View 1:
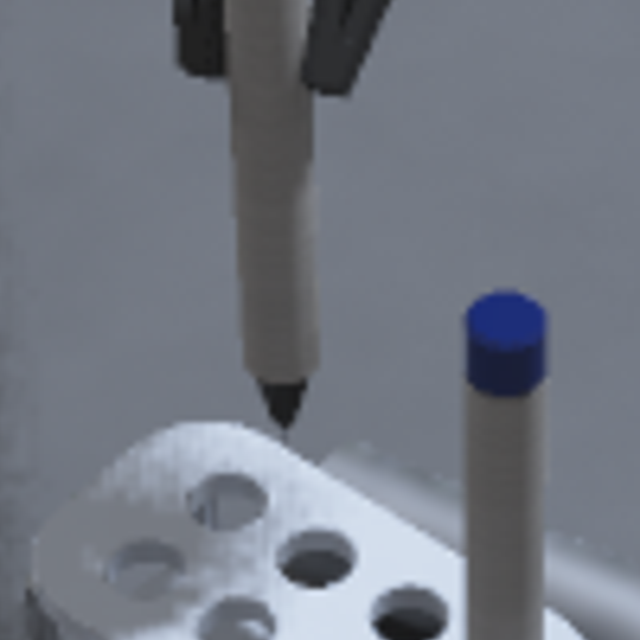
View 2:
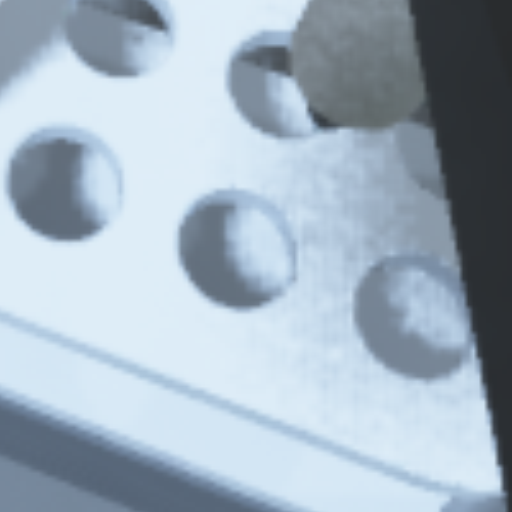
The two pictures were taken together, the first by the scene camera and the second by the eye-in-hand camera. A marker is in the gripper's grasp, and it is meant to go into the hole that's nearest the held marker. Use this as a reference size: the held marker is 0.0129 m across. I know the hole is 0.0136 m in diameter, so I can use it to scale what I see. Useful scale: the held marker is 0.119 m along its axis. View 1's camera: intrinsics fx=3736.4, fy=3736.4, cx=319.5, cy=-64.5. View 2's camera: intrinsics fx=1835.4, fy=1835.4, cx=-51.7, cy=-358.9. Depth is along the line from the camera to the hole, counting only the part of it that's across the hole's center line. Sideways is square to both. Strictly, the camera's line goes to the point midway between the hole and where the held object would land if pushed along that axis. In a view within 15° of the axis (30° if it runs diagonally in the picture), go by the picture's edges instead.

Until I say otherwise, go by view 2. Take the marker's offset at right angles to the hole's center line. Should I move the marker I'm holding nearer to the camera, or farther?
I should move it nearer.
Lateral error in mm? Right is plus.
1 mm
